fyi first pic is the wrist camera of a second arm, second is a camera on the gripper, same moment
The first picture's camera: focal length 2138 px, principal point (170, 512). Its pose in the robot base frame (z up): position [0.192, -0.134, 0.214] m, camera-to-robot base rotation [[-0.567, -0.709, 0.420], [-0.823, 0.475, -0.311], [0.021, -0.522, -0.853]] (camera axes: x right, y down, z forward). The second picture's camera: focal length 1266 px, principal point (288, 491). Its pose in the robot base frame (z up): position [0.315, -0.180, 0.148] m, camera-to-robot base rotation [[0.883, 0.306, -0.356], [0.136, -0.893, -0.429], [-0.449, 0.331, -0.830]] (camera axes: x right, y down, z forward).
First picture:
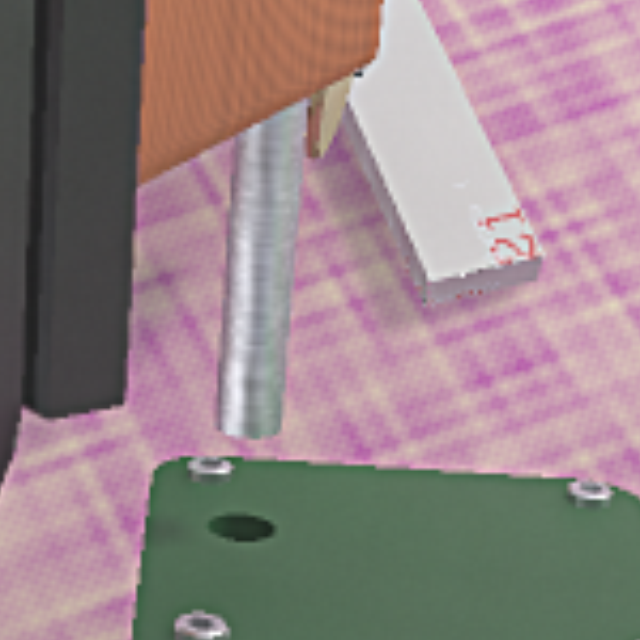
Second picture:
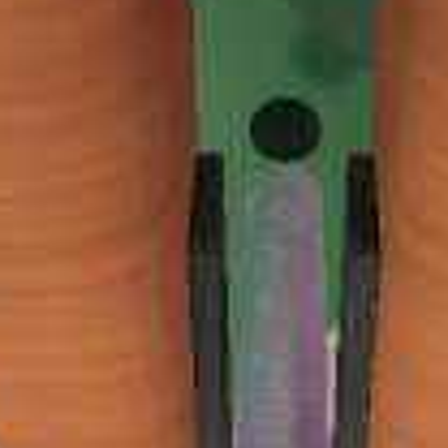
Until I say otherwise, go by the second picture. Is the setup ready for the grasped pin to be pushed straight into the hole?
Yes. It's lined up and straight, so push it straight in.
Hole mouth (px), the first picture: (241, 527)
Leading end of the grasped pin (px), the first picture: (248, 426)
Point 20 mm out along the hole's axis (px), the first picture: (257, 314)
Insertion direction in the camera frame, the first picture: [-0.05, 0.92, 0.38]
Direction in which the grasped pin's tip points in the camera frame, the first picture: [-0.06, 0.92, 0.38]
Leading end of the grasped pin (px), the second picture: (284, 195)
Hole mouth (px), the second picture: (285, 130)
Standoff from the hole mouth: 9.7 mm
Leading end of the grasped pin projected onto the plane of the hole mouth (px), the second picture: (285, 129)
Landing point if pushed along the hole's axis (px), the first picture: (240, 527)
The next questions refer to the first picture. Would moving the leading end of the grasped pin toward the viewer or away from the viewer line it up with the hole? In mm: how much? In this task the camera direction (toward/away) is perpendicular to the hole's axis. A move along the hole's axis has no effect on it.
0.1 mm away
